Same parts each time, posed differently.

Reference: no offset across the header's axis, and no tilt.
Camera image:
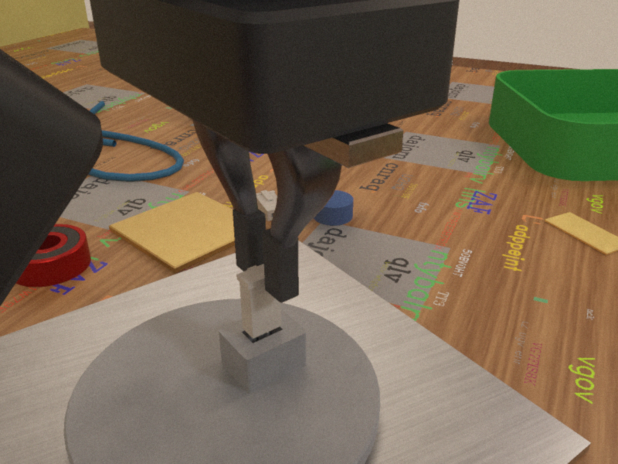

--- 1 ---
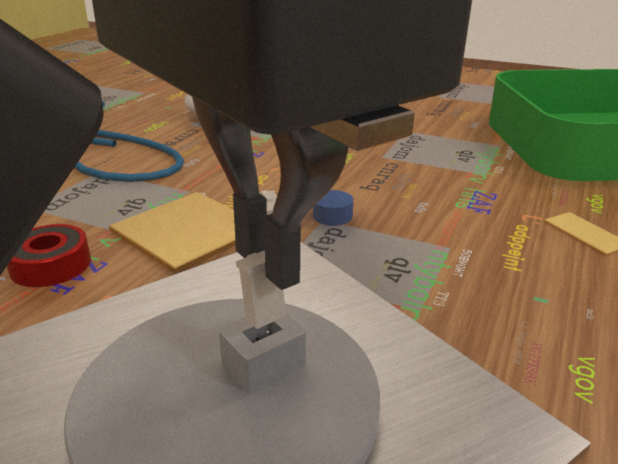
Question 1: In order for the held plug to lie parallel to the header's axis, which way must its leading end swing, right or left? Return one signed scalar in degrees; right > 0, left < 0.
-4
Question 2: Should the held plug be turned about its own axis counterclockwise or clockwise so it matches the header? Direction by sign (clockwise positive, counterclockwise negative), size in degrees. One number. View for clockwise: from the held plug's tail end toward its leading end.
0
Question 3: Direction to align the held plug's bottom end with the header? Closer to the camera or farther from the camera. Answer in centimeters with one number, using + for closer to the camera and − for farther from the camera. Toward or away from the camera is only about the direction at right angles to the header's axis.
-0.4
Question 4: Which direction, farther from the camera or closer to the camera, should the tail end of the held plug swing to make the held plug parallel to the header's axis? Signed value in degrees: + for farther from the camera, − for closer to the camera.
-5
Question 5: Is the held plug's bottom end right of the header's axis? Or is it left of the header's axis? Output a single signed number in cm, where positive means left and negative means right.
-0.2

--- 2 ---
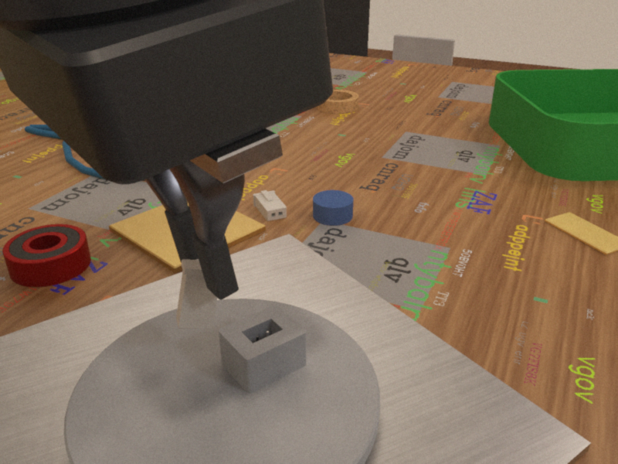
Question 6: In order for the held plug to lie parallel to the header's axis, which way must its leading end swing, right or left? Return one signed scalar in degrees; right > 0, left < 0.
13
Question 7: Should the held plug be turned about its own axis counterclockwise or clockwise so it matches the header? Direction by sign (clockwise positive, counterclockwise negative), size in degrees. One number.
-18
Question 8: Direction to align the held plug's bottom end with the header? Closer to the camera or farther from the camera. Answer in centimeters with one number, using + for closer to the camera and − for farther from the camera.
0.6
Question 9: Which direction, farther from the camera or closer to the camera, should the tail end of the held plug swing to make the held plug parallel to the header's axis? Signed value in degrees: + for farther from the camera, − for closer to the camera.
-8
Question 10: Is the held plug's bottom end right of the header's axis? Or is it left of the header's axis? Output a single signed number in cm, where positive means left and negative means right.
2.3

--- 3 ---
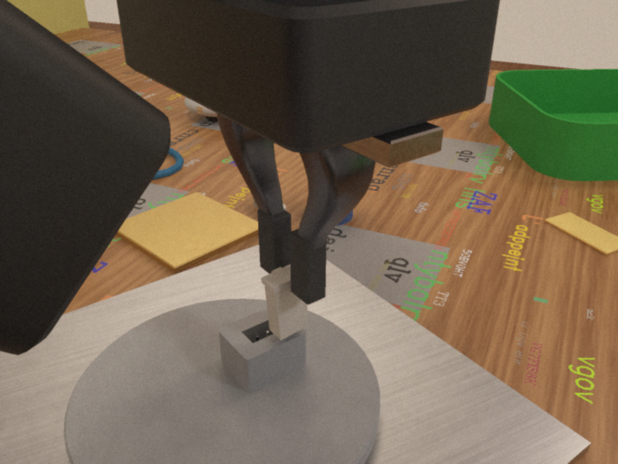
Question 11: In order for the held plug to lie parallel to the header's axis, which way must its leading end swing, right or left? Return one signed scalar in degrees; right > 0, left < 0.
-3
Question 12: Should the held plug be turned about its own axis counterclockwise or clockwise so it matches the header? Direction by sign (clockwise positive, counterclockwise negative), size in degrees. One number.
0
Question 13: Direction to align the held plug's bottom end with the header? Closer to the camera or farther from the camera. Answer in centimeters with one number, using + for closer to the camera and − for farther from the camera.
-0.2
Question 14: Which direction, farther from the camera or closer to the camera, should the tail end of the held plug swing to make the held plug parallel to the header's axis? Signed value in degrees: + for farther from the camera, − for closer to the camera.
3
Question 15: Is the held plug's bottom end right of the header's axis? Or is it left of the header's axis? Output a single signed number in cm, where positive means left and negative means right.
-0.9

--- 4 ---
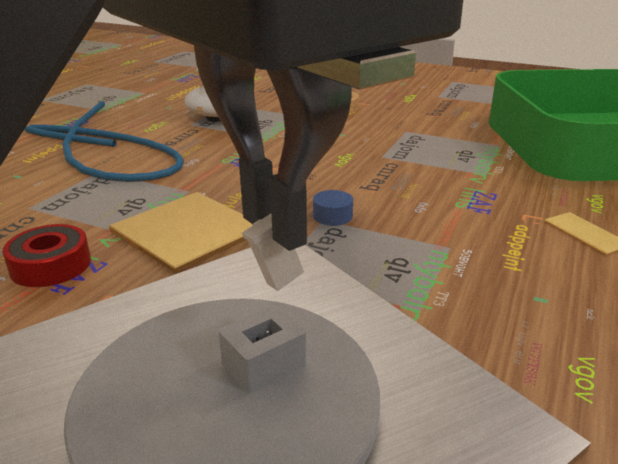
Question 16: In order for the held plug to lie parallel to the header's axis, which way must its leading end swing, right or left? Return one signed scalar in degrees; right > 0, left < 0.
-17
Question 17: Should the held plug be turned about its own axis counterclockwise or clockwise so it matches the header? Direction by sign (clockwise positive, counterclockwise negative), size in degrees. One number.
0
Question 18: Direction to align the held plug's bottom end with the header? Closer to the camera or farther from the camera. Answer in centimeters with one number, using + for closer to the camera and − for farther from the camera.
0.5
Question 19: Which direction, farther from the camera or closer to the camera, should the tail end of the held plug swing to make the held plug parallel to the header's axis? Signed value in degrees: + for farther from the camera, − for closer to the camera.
3
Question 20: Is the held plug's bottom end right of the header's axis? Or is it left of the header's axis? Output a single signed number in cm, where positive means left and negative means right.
-0.9

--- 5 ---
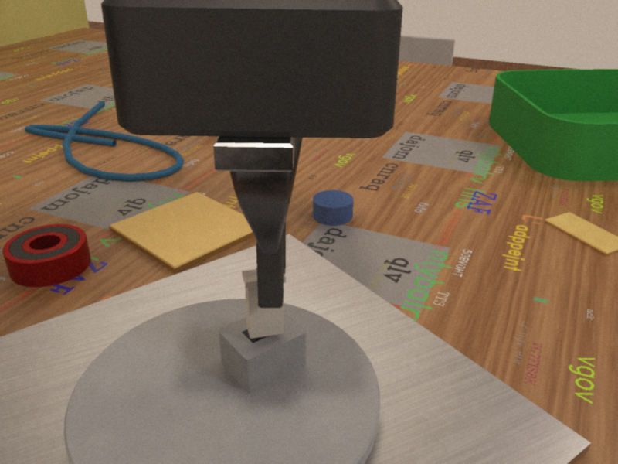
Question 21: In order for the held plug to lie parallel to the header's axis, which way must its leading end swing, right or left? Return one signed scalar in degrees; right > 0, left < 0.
1
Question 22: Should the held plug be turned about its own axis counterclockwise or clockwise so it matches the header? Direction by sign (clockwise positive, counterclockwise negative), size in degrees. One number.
-21
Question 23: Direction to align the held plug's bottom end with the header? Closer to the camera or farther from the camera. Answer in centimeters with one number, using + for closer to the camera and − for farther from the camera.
-0.2
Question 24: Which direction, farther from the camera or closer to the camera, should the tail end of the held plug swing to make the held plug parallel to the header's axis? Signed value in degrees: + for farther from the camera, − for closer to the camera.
-2
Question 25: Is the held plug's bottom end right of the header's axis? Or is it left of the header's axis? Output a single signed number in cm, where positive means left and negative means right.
-0.1

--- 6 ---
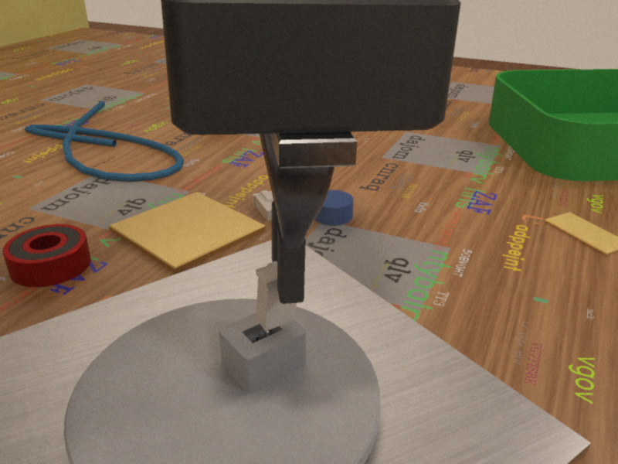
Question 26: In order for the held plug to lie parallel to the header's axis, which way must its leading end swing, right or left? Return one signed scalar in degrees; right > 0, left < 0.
4
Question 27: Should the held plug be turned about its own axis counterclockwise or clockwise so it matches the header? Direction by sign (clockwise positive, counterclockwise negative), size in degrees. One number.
-4
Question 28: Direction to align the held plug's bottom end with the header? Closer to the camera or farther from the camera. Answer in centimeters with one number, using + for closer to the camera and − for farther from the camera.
0.1
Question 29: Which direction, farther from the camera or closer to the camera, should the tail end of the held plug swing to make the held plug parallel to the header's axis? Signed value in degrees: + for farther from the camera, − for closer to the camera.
8
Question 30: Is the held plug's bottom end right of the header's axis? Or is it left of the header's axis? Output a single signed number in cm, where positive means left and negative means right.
-0.5
